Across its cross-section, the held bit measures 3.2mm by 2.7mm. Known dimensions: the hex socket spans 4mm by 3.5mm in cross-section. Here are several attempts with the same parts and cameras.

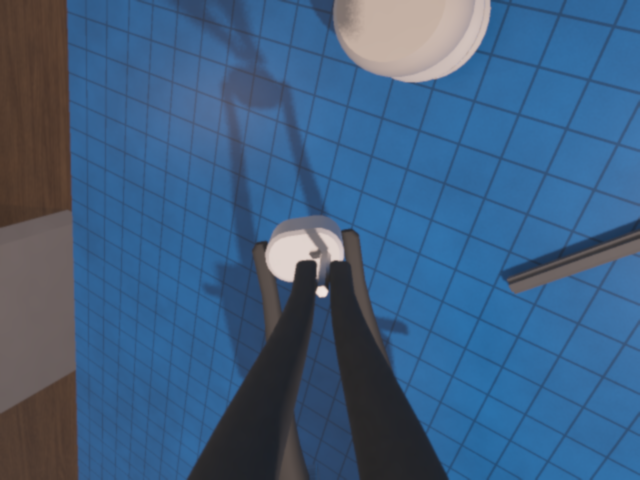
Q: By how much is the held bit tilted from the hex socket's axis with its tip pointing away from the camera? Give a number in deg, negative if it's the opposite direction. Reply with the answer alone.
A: +3.9
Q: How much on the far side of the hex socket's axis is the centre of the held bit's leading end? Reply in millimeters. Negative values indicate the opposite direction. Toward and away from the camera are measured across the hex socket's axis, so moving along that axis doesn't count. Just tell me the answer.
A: -0.6
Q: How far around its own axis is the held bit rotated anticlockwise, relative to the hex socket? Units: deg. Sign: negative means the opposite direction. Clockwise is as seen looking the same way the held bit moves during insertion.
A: +0.3
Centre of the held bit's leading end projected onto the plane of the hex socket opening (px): (325,252)
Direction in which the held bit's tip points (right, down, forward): [0.04, -0.23, 0.97]

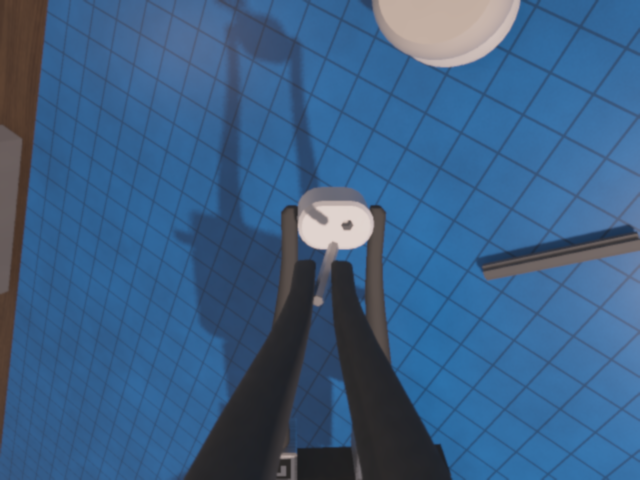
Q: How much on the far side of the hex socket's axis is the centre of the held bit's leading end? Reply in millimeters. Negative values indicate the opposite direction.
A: +0.9
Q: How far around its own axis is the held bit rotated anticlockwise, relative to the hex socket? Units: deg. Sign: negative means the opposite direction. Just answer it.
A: -18.4
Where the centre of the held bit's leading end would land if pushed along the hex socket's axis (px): (331,232)
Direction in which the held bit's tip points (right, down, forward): [0.15, -0.40, 0.90]

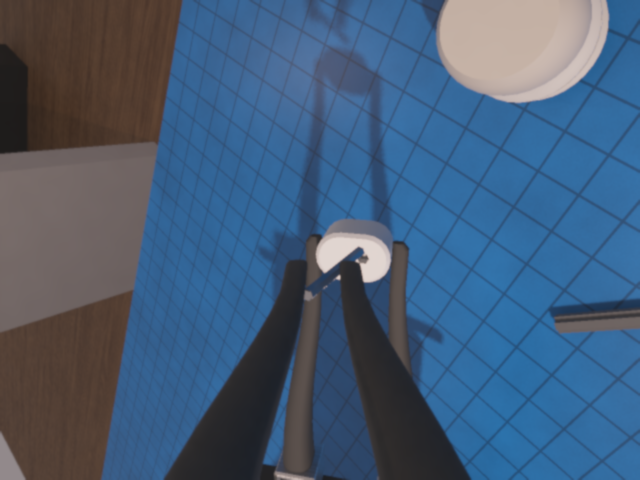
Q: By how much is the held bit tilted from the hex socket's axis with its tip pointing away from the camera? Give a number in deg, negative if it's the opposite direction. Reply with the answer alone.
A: -5.9
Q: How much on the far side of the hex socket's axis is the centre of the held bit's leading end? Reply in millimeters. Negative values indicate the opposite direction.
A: -6.4
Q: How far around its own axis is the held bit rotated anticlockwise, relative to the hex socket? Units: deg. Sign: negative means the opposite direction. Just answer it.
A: -8.2
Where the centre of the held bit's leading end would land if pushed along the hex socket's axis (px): (364,238)
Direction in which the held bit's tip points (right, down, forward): [0.48, -0.32, 0.82]

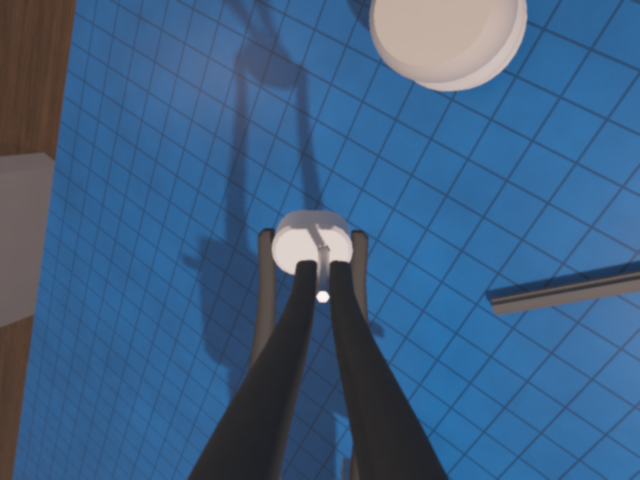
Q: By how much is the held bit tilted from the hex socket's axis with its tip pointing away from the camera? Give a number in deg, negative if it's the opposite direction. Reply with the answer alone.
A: 0.0
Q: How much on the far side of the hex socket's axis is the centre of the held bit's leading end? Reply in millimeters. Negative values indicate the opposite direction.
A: 0.0
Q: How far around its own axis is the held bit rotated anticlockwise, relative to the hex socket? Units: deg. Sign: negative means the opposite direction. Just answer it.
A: 0.0
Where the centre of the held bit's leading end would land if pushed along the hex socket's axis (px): (323,250)
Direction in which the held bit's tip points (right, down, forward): [0.01, -0.33, 0.95]

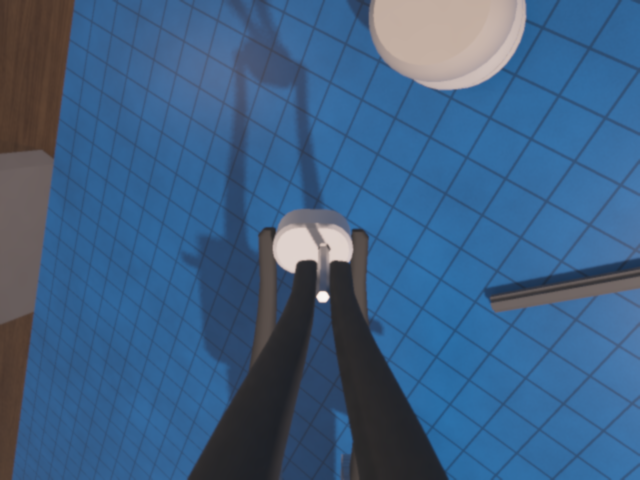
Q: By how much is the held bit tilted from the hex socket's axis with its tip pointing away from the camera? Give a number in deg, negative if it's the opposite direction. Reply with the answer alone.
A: +0.4
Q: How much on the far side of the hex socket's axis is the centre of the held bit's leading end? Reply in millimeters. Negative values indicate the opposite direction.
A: 0.0
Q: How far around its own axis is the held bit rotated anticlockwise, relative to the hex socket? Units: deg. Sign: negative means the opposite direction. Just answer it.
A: 0.0
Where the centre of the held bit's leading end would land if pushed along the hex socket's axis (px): (323,248)
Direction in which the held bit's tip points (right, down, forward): [0.01, -0.33, 0.95]

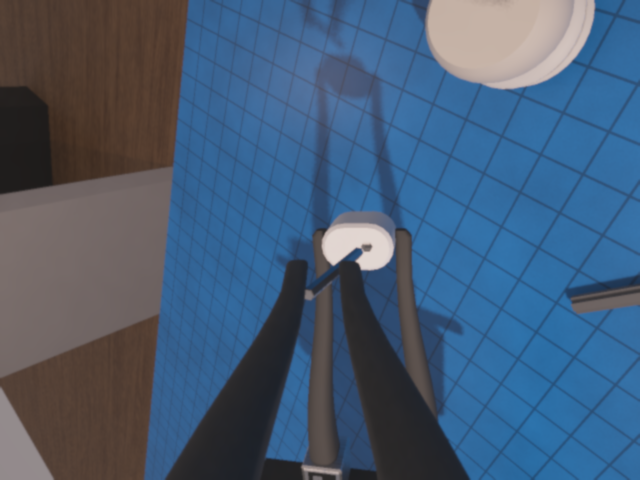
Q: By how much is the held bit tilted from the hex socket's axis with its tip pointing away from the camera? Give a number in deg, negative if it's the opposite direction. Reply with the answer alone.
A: -5.2
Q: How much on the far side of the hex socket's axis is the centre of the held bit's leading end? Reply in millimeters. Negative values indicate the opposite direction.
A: -4.5
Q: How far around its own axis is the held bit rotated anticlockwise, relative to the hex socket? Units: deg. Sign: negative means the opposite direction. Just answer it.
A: -5.2
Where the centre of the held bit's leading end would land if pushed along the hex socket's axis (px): (367,232)
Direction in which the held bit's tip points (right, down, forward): [0.46, -0.30, 0.84]

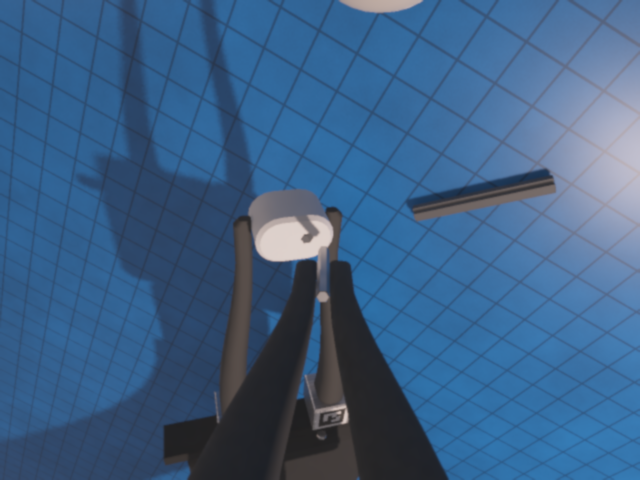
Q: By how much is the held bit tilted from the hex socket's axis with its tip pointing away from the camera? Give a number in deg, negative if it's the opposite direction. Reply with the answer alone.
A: +22.8
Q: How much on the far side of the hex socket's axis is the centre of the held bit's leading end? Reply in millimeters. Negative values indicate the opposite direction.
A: +1.8
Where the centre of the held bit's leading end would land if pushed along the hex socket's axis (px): (318,238)
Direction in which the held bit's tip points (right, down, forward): [0.01, -0.33, 0.95]

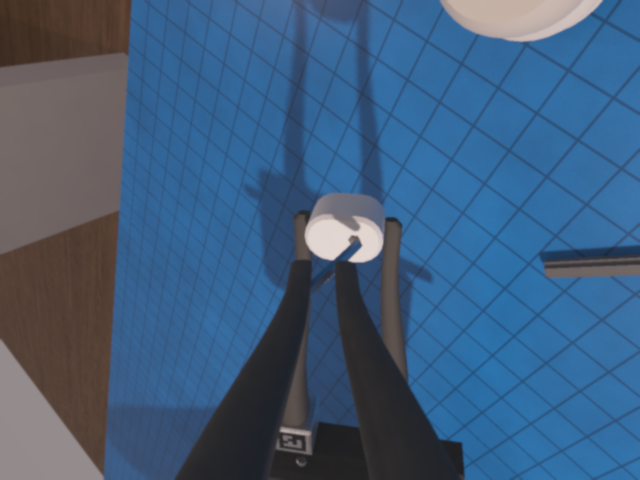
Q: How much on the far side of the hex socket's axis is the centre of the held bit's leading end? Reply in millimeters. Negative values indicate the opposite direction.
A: -2.6
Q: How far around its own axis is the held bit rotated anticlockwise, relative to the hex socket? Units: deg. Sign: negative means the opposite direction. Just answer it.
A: +1.4
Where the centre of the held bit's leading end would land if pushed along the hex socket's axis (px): (360,233)
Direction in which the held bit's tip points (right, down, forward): [0.52, -0.43, 0.74]
